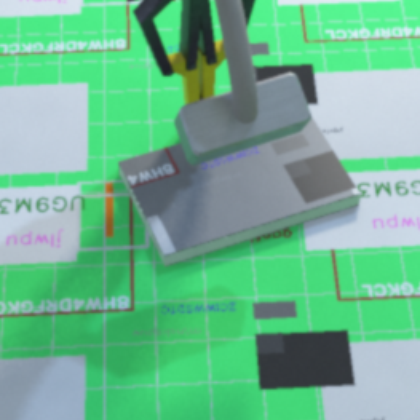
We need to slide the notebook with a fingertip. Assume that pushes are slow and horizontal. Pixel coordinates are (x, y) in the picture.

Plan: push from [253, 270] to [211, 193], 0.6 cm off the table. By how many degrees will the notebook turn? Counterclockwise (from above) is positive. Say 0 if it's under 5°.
-18

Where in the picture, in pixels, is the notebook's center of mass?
[237, 183]
